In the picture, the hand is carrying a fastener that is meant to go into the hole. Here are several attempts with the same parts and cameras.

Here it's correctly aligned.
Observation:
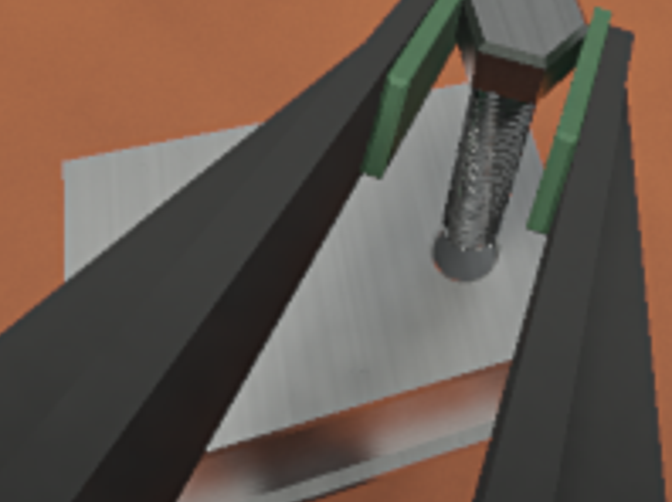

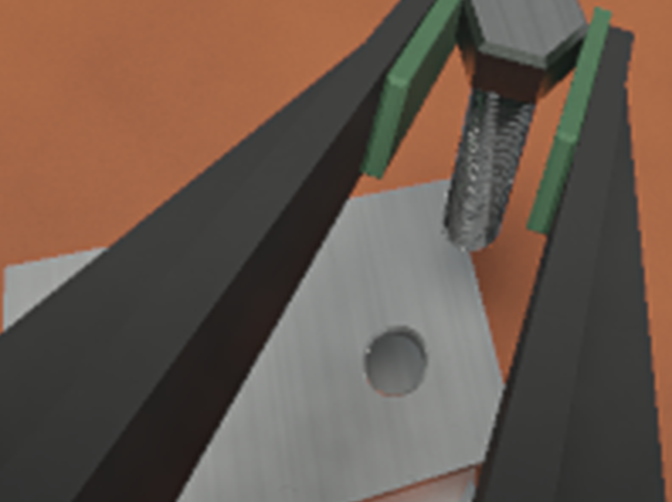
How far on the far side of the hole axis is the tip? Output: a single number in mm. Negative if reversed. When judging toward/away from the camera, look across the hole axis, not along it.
8

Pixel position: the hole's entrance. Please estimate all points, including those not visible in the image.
(395, 360)

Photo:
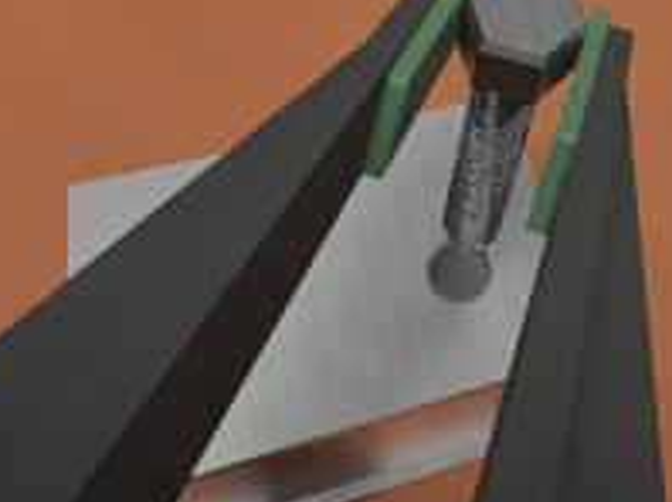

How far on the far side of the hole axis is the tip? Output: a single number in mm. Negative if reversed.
0

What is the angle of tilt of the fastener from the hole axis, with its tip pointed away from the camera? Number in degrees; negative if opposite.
0.2

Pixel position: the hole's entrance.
(460, 268)

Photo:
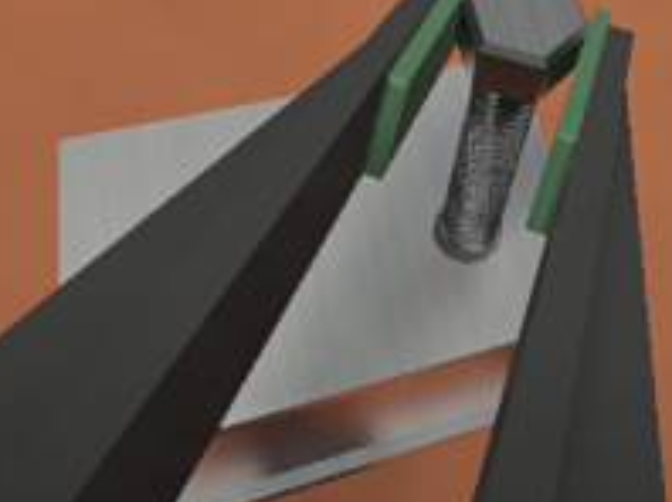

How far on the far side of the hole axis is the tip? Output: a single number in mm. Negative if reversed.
0

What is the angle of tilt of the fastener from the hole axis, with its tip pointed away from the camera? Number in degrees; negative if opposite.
0.1

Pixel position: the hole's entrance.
(467, 228)

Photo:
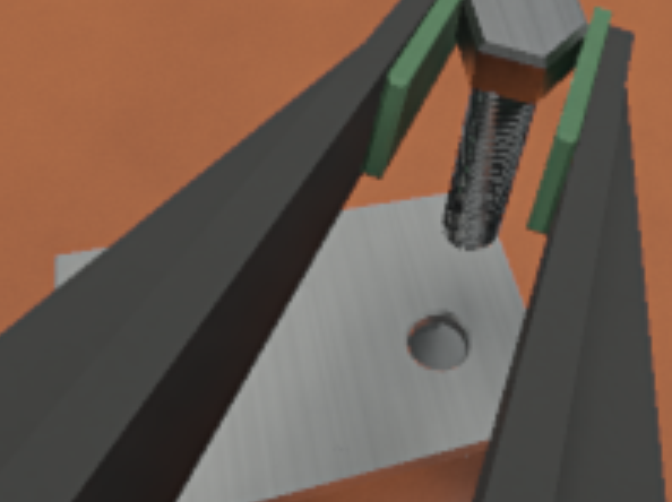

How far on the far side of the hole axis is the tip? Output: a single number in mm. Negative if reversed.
-1

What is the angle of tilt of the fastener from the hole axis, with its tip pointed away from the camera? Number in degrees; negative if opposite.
13.9

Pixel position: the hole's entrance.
(438, 339)

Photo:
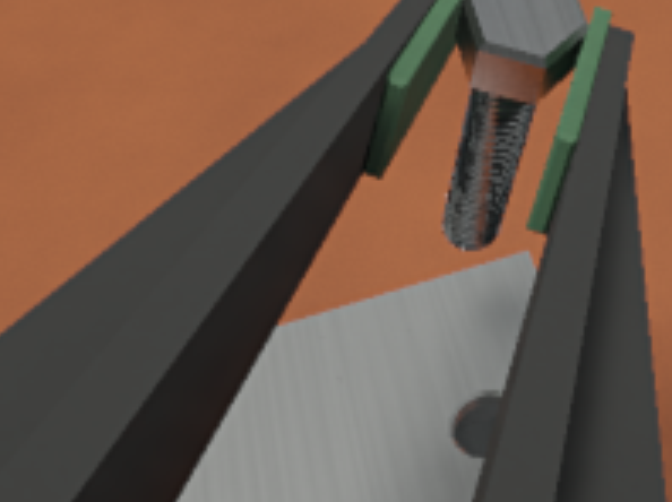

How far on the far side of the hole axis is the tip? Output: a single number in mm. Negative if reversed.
12

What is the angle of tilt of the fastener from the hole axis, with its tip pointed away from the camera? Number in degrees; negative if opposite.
17.6

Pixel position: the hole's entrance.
(486, 423)

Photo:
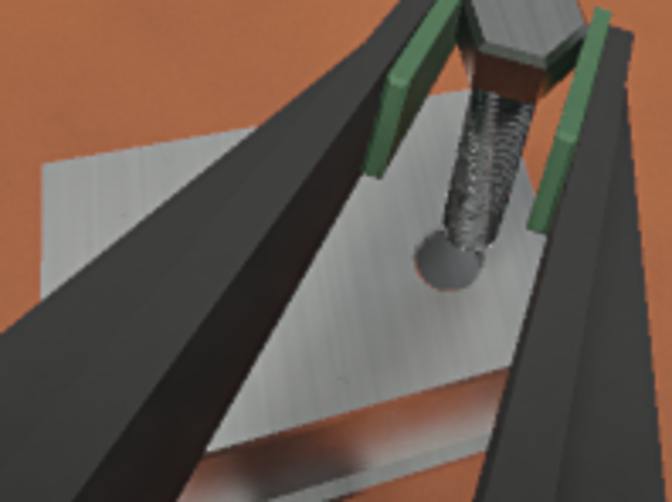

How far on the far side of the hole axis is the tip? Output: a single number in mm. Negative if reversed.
2

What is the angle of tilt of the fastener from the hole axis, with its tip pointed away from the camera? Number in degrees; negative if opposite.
1.8

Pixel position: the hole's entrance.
(449, 256)

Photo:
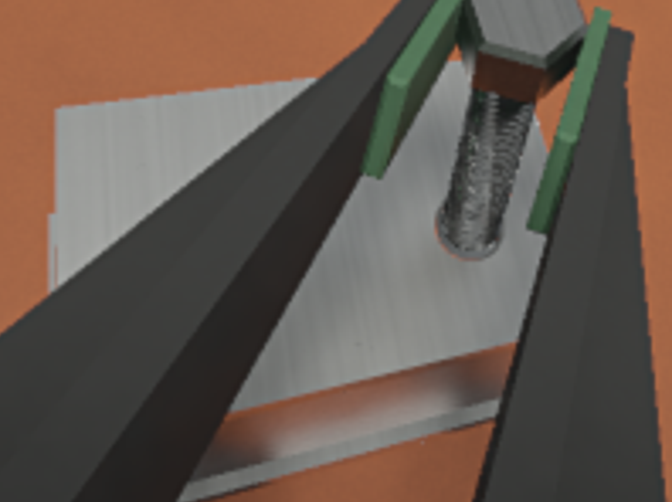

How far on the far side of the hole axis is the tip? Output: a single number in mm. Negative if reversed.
0

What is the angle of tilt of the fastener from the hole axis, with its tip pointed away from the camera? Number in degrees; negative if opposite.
2.9

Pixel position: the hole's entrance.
(469, 225)
